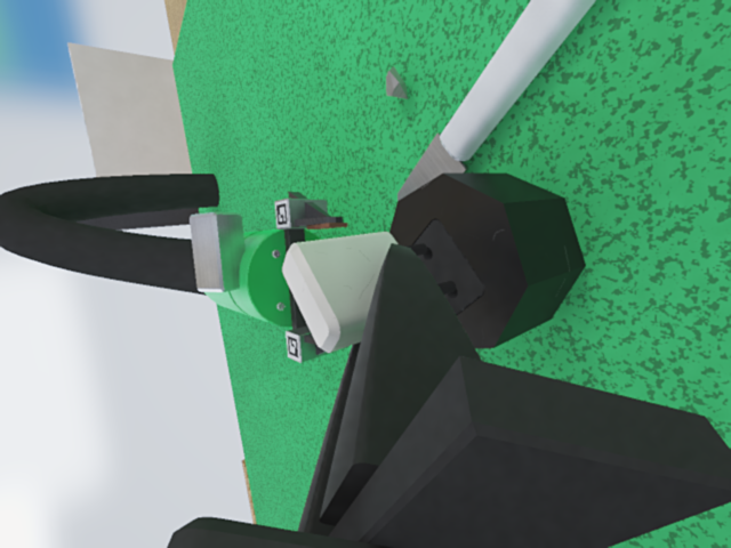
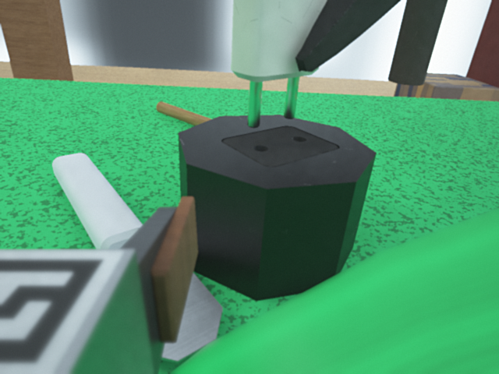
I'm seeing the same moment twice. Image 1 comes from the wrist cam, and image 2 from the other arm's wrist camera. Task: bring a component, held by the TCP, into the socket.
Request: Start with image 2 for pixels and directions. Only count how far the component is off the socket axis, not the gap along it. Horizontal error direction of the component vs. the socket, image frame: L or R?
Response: L
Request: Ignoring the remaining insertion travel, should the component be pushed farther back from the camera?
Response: No.
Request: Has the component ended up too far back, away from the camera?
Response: Yes
